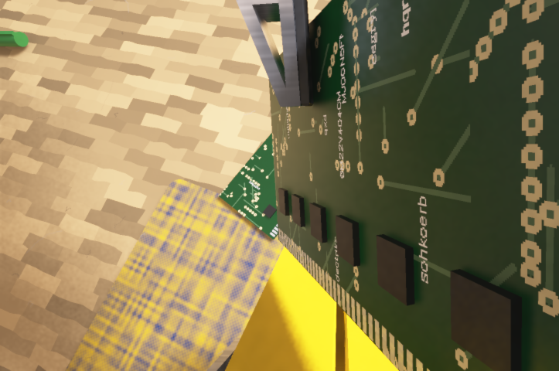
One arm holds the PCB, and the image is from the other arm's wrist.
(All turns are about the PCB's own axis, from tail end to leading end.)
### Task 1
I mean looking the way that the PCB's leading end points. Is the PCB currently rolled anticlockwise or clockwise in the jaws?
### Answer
Anticlockwise
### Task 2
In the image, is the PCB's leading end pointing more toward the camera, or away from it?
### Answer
Away
